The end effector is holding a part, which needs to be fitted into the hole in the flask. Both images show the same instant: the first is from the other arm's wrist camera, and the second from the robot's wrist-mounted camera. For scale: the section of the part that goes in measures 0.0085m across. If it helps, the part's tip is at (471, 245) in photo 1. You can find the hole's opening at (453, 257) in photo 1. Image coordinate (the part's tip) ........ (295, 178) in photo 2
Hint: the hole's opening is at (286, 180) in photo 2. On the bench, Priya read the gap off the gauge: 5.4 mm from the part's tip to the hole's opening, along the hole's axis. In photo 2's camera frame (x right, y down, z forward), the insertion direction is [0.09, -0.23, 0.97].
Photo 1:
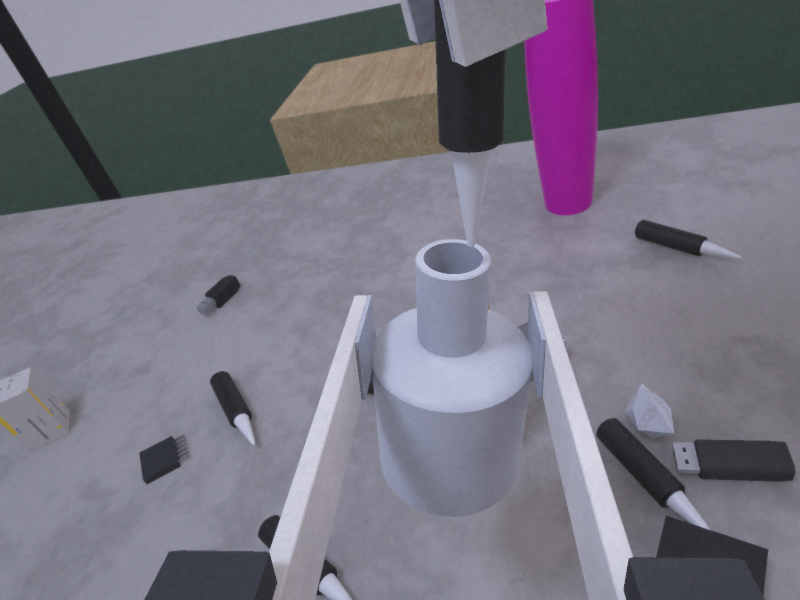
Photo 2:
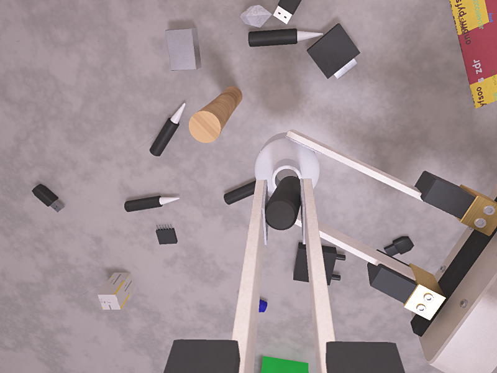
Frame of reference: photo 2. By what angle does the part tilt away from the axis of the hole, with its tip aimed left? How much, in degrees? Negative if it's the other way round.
-6.2
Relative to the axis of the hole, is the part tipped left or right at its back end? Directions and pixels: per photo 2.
Left
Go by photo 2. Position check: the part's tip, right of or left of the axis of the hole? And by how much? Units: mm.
Right, 4.7 mm
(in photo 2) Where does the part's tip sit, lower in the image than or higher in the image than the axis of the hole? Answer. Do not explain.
Higher
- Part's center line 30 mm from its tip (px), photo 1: (470, 106)
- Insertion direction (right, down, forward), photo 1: [0.03, 0.81, 0.59]
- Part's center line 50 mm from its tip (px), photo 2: (284, 203)
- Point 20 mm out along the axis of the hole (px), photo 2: (286, 189)
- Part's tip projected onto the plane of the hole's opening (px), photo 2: (295, 176)
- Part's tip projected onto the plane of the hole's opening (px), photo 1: (470, 265)
